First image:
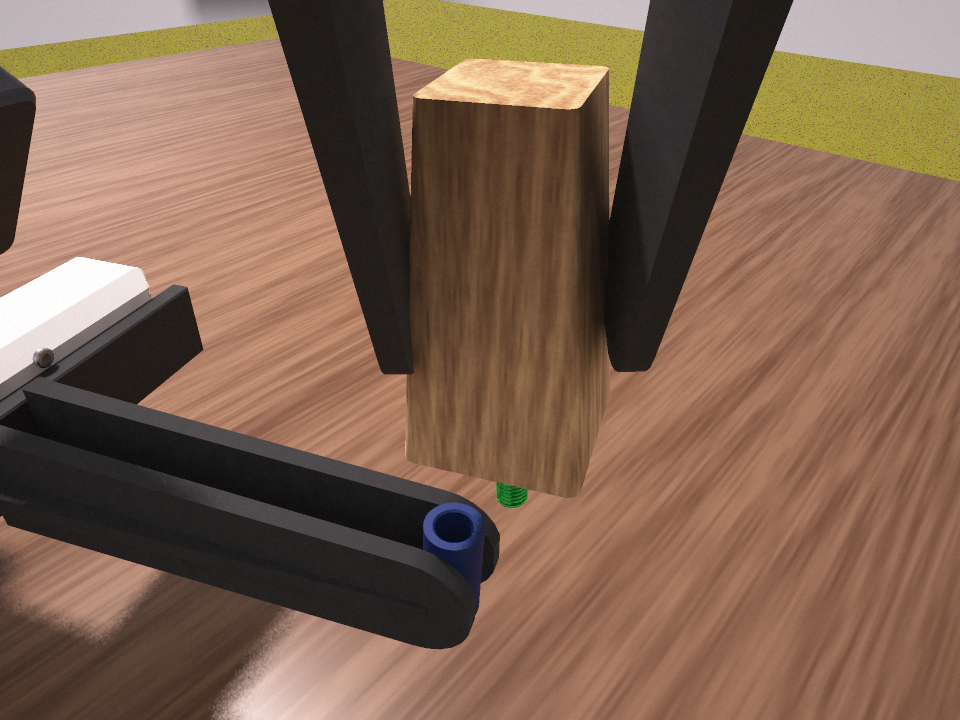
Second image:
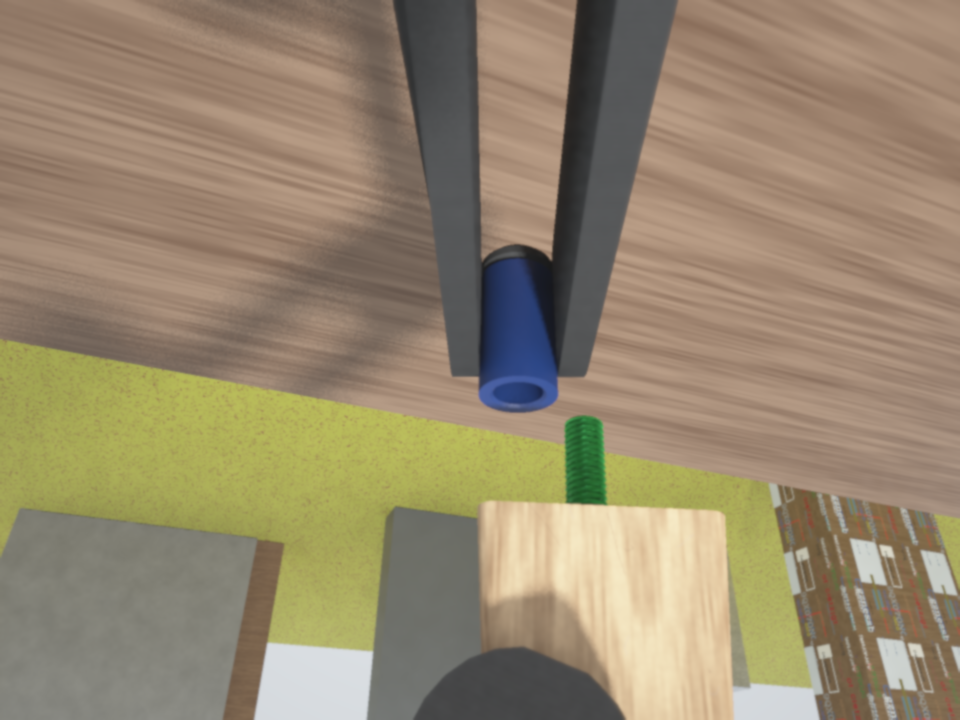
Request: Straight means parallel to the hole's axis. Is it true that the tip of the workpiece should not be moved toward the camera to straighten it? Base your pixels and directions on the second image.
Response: No
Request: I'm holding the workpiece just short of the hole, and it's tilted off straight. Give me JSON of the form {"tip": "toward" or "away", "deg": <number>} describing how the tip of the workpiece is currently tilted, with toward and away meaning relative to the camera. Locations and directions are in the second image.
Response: {"tip": "away", "deg": 3.7}
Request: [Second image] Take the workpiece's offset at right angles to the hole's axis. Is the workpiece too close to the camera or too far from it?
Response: Too far
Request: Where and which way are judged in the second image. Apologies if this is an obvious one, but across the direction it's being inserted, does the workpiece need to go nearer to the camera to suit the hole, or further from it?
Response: nearer
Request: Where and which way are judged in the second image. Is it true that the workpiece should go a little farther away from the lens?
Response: No
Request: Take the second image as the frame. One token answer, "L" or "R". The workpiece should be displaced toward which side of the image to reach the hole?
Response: L
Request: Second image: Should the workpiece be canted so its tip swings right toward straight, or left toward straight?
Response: Left
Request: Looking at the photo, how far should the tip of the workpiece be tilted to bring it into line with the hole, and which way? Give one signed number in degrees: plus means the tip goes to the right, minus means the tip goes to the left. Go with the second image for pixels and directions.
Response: -1.7°
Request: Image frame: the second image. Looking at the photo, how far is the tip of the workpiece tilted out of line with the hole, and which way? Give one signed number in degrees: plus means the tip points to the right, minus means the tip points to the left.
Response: 1.7°
